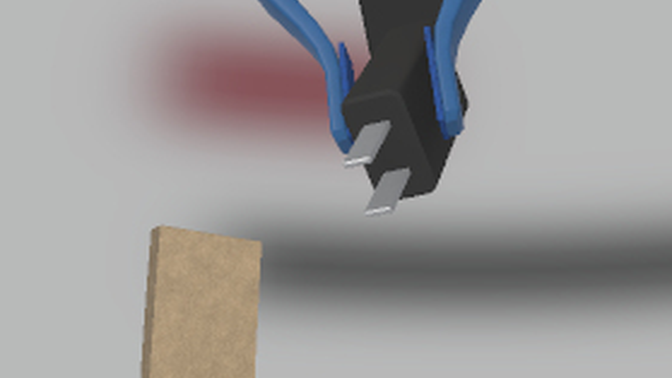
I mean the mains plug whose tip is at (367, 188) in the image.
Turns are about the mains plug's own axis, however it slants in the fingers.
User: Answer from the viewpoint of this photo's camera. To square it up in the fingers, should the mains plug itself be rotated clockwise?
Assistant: Yes

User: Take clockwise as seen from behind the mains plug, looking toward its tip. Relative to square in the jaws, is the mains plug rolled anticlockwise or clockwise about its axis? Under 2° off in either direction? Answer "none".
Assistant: Clockwise

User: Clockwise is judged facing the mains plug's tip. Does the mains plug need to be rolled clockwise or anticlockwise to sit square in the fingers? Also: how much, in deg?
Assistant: Clockwise, 9°

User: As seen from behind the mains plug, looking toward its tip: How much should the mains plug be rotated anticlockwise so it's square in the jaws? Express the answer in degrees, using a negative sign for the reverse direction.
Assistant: 9
